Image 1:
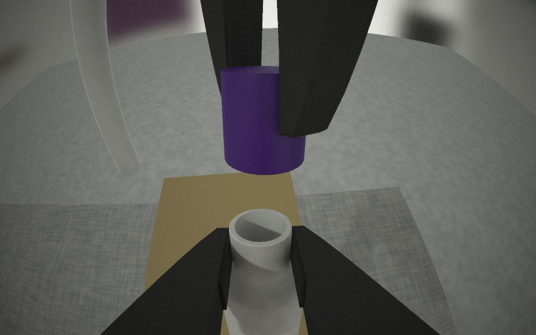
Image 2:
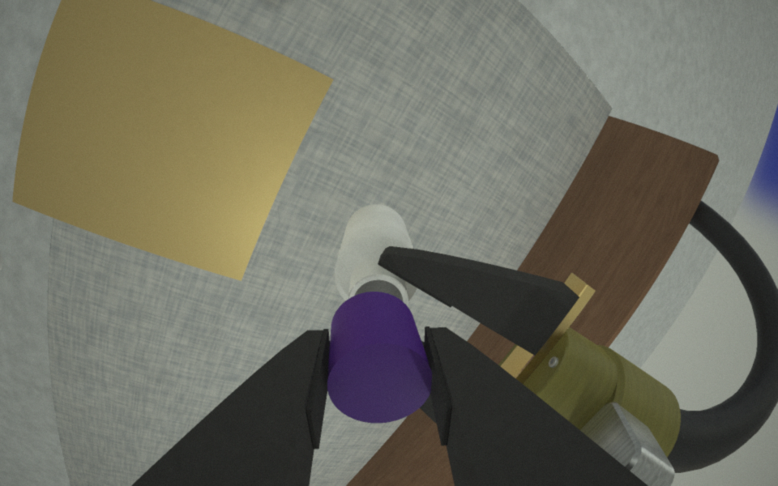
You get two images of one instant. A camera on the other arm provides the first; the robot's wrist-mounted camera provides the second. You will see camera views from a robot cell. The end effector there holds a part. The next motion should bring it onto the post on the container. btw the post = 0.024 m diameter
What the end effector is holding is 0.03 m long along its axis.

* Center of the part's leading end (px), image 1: (264, 156)
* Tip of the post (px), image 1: (260, 225)
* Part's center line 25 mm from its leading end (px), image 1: (265, 83)
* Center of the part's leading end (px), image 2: (372, 328)
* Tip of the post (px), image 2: (378, 302)
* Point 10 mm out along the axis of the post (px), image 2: (378, 314)
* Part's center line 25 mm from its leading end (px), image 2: (379, 376)
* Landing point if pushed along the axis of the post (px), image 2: (372, 294)
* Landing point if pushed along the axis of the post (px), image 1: (265, 219)

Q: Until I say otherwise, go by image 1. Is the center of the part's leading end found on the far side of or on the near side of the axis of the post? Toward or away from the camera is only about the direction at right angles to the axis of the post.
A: Far side

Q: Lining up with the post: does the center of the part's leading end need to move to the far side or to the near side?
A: Near side

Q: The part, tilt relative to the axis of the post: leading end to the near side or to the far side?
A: Far side

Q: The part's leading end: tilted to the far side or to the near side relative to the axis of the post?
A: Far side

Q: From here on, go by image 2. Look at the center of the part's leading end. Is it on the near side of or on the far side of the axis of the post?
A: Near side

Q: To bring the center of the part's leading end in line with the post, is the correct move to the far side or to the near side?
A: Far side

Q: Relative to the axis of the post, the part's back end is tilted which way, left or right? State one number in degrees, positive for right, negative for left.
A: 3.5

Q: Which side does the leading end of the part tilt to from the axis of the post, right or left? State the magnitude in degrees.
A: Left, 3.5 degrees

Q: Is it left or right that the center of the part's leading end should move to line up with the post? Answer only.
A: Right

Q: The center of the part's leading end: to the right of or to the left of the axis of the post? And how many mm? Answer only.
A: Left, 2 mm
